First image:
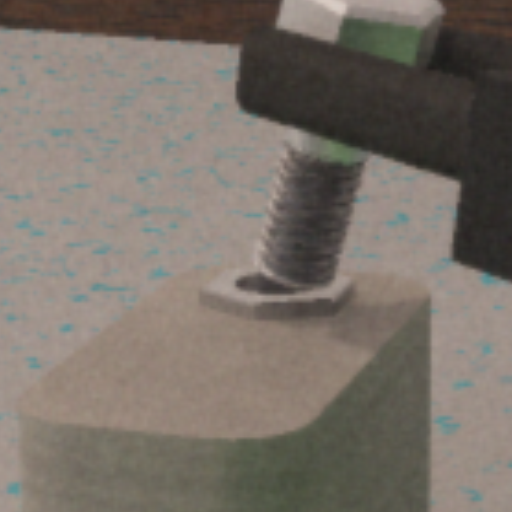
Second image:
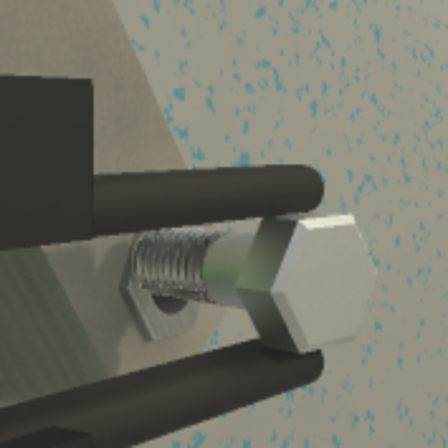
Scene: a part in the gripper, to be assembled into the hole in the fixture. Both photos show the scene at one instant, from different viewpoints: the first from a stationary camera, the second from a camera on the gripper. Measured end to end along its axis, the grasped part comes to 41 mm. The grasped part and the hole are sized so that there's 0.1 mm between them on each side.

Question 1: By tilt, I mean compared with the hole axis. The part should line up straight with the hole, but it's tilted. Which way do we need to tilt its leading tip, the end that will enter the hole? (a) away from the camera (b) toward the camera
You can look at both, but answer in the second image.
b
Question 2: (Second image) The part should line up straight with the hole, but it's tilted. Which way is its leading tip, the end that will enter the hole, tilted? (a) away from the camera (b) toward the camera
a
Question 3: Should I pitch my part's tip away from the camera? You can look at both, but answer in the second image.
No.
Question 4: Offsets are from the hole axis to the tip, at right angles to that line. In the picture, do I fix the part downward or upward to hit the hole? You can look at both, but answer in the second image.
Fix it downward in the picture.
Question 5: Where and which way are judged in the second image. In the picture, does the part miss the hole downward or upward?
It misses upward in the picture.
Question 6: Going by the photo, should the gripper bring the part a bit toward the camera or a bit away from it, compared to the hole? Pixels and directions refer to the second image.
A bit away from the camera, 8.3 mm.
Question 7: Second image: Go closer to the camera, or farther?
Farther.
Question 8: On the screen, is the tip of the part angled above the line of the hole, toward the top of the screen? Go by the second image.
Yes
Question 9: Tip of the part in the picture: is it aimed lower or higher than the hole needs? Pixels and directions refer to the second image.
higher
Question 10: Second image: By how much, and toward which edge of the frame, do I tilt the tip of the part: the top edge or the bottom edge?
6° toward the bottom edge
